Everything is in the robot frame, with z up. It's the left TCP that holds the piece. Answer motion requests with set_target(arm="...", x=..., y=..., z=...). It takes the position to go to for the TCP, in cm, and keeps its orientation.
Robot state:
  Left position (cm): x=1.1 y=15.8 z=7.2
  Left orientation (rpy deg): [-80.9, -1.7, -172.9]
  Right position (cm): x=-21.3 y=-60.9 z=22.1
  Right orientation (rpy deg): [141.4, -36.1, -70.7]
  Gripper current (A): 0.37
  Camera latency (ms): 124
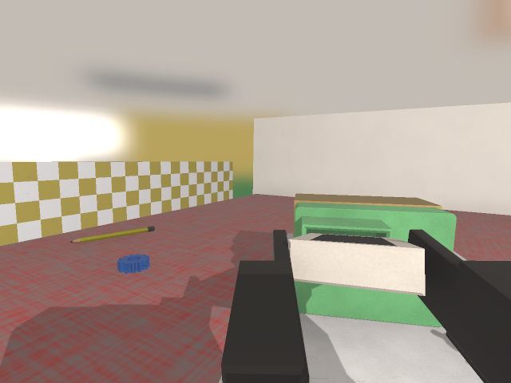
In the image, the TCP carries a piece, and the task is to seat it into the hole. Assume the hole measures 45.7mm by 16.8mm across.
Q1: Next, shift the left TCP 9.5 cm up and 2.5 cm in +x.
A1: set_target(arm="left", x=3.6, y=15.8, z=16.7)
